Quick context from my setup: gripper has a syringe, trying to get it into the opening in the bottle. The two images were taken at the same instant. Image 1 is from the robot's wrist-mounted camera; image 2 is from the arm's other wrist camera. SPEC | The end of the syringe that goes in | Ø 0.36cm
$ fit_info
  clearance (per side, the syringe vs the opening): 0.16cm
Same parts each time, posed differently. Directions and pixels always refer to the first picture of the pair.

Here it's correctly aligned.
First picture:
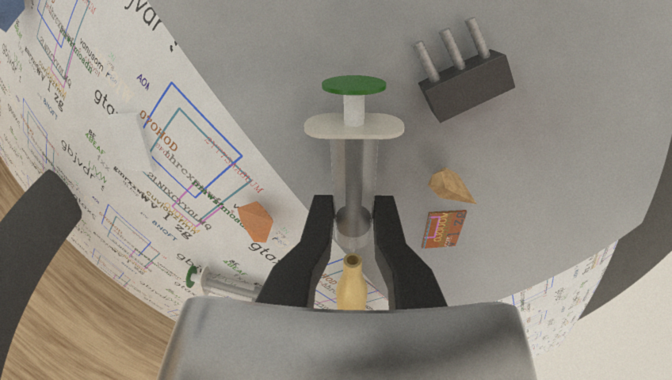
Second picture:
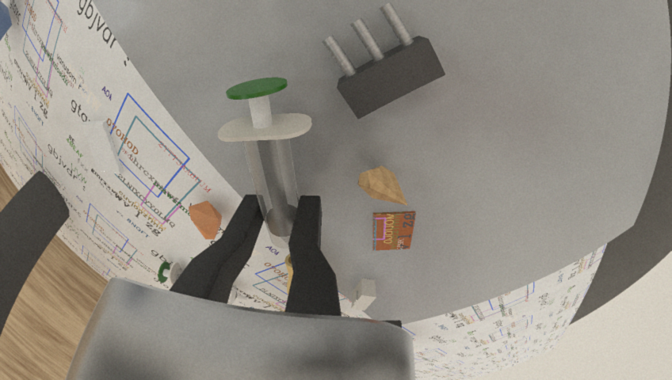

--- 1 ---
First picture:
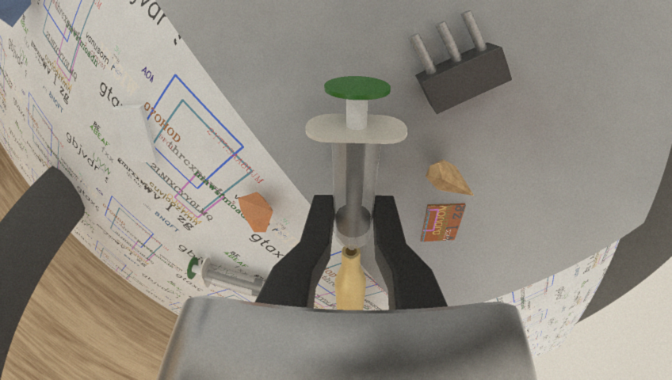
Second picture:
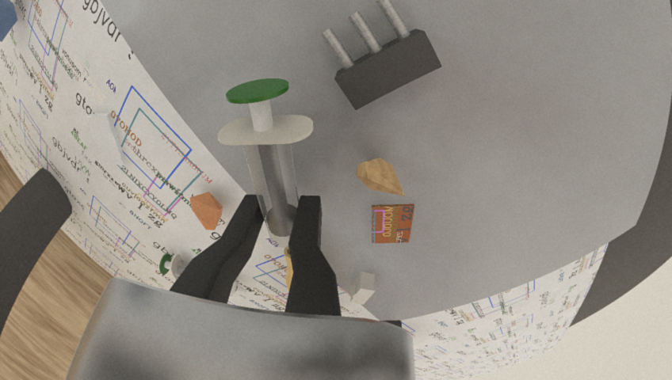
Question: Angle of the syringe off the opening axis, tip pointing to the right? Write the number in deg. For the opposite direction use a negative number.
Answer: -1
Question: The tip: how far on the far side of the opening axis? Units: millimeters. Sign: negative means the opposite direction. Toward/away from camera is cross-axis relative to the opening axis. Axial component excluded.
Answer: -3.1
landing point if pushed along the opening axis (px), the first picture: (351, 255)

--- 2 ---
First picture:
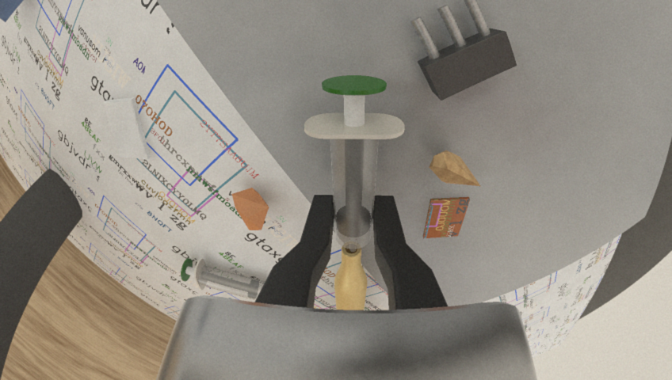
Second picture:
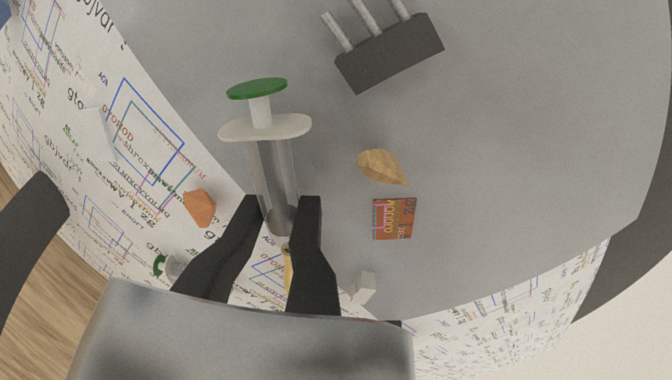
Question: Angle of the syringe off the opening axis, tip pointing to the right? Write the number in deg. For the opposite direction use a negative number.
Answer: 0
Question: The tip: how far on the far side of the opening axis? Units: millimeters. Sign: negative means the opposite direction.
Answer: -1.0
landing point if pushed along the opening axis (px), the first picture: (352, 250)
